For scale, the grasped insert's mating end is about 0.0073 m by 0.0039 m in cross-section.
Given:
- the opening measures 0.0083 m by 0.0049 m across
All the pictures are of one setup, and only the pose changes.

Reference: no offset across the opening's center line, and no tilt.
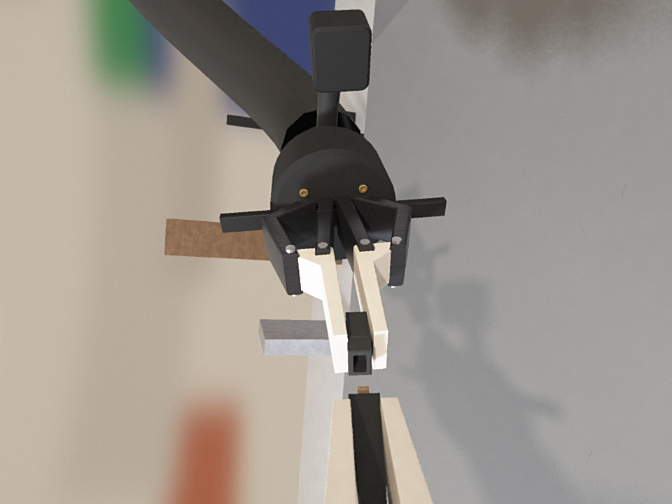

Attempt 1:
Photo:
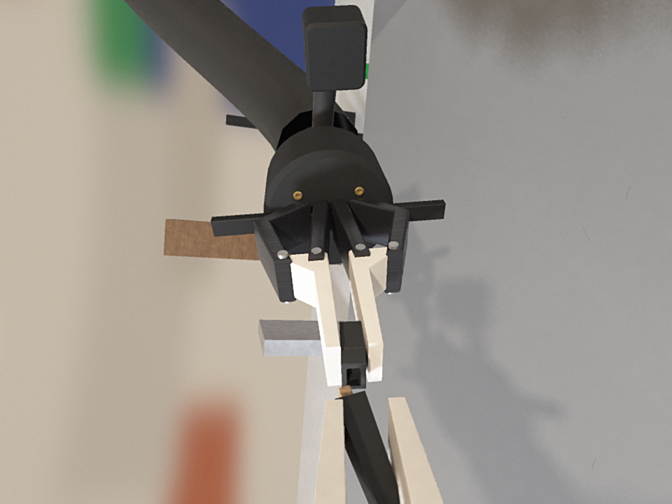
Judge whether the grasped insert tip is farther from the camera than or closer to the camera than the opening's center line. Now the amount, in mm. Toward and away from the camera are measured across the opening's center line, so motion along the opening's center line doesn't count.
Farther, 0.4 mm
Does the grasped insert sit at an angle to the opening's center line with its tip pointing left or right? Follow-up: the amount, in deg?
Left, 16°
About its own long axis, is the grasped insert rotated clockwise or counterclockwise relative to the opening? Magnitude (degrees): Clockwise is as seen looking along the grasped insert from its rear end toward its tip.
0°
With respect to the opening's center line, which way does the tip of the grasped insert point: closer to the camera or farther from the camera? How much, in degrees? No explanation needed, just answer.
Closer, 5°
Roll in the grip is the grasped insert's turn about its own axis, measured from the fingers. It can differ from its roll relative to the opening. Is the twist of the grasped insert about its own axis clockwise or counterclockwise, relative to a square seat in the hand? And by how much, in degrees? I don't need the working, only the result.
Clockwise, 1°
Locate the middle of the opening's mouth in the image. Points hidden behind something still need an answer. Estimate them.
[353, 377]
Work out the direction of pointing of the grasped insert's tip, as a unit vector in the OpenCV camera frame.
[-0.29, -0.52, 0.81]

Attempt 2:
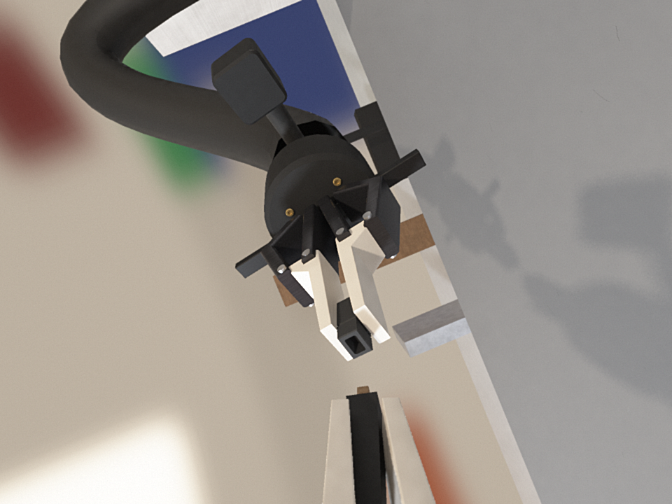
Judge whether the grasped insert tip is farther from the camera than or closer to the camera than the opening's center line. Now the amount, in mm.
Farther, 2.9 mm
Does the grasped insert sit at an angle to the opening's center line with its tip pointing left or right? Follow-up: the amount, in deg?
Right, 1°
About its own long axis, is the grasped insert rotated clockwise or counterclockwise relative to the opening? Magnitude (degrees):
Clockwise, 20°
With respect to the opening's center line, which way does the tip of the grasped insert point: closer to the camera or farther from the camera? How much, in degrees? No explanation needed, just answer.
Closer, 1°
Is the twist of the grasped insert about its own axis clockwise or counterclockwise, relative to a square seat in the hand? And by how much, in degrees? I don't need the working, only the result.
Counterclockwise, 10°
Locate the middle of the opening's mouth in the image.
[355, 345]
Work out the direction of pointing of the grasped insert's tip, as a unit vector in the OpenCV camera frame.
[0.01, -0.48, 0.88]

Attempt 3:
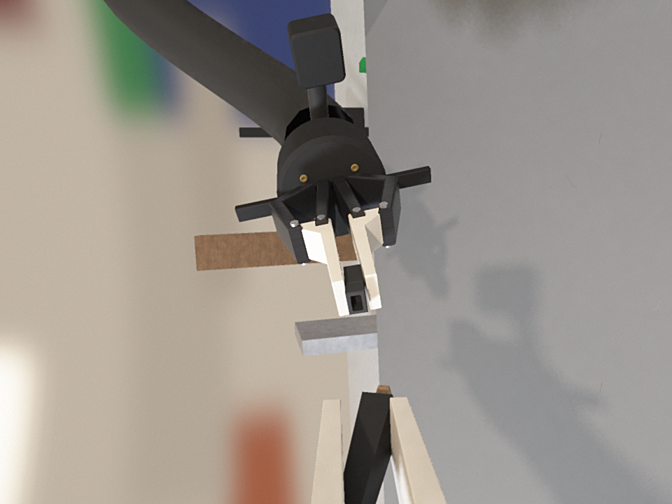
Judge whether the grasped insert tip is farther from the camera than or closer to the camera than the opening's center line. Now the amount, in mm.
Closer, 0.2 mm
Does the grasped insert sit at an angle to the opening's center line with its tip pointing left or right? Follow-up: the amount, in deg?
Right, 20°
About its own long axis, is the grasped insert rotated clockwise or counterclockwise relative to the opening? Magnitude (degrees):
Counterclockwise, 5°
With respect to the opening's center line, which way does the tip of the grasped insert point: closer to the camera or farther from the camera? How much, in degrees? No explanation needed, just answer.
Closer, 2°
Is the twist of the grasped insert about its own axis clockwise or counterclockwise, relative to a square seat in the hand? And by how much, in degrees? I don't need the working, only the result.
Counterclockwise, 14°
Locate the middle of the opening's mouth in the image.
[356, 303]
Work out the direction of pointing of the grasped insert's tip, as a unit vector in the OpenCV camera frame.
[0.32, -0.52, 0.79]

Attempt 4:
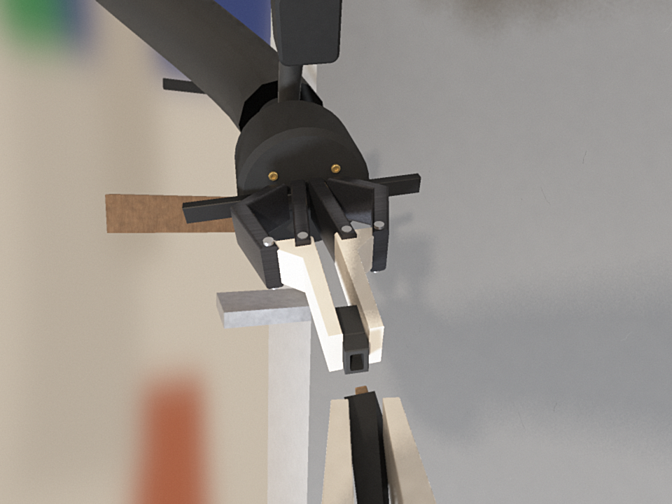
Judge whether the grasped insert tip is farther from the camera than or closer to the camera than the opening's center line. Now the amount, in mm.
Farther, 3.2 mm
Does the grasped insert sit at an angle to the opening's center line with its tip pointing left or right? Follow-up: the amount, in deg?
Right, 6°
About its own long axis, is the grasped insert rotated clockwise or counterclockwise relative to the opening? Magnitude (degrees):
Counterclockwise, 13°
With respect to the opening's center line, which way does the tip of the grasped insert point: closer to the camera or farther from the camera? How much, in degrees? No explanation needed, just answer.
Farther, 6°
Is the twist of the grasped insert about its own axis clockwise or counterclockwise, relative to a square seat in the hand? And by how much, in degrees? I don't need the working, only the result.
Counterclockwise, 13°
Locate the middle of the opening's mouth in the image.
[357, 362]
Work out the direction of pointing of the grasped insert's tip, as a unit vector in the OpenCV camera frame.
[-0.01, -0.48, 0.88]

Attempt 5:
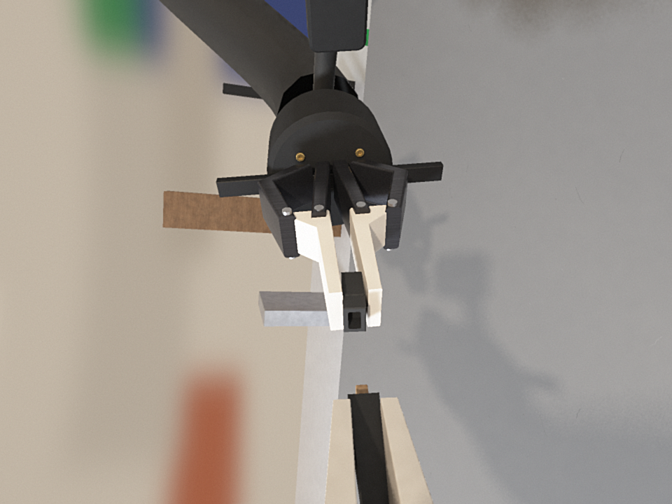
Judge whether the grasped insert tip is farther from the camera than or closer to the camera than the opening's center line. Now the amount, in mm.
Farther, 8.4 mm
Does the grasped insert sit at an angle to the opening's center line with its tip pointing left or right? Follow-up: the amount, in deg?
Left, 1°
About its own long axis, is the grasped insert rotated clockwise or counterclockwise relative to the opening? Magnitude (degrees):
0°
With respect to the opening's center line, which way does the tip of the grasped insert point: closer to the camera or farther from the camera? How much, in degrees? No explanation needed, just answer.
0°
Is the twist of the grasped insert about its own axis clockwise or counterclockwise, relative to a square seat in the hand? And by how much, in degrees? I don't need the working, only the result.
0°
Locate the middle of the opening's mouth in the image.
[354, 320]
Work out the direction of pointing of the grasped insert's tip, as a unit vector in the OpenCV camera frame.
[-0.04, -0.54, 0.84]

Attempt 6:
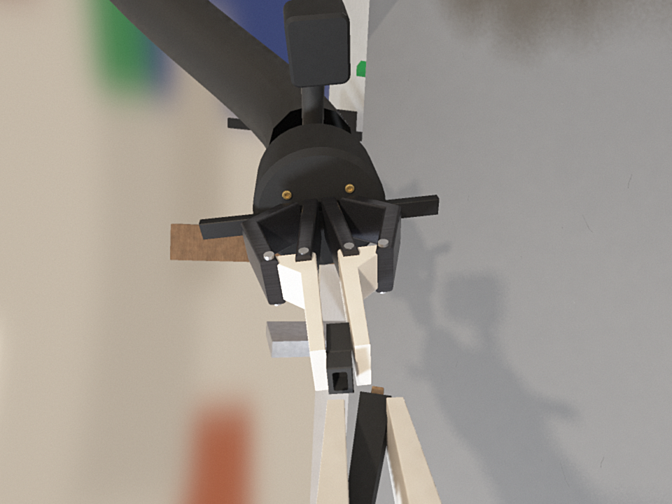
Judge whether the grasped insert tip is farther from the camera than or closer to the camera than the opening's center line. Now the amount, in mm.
Farther, 5.3 mm
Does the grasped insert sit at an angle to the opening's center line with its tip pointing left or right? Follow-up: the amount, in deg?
Right, 13°
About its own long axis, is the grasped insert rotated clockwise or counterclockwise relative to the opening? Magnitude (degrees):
Clockwise, 2°
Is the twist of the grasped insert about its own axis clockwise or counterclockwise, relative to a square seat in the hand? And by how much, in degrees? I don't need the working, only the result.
0°
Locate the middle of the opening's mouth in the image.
[340, 381]
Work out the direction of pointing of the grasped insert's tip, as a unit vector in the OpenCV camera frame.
[0.21, -0.47, 0.85]

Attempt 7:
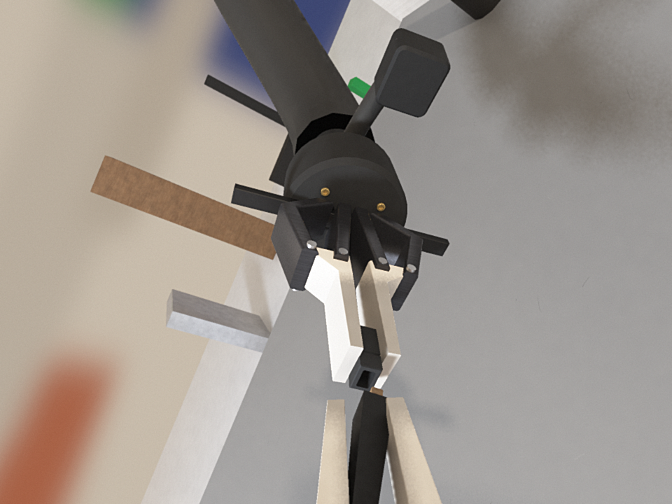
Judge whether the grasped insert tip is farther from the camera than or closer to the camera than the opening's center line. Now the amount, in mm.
Closer, 4.6 mm
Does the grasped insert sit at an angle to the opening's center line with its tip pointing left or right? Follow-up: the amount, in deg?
Right, 11°
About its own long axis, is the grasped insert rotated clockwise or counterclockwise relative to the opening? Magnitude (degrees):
Counterclockwise, 5°
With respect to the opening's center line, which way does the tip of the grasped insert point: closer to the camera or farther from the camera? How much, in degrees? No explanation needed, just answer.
Farther, 3°
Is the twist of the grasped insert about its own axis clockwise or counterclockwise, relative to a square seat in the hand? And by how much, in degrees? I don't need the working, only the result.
Clockwise, 16°
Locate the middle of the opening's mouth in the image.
[365, 379]
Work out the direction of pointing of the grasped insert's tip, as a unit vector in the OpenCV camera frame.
[0.17, -0.44, 0.88]
